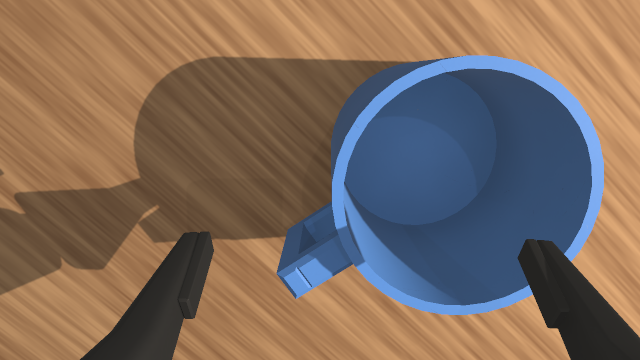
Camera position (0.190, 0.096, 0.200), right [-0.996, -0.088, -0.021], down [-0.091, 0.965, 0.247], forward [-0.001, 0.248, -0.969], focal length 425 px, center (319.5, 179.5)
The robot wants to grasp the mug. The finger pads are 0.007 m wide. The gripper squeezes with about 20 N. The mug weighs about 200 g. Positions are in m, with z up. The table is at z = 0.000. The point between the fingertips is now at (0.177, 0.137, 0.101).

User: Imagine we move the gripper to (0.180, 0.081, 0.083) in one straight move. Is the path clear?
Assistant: Yes

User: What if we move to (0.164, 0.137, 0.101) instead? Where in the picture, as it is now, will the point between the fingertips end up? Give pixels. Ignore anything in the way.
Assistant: (417, 248)

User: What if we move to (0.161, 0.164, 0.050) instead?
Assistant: (387, 262)

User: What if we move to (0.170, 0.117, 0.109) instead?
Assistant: (409, 180)

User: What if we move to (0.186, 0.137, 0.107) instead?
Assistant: (327, 251)

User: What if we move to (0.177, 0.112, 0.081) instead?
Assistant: (370, 133)

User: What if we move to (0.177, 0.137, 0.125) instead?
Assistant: (376, 294)
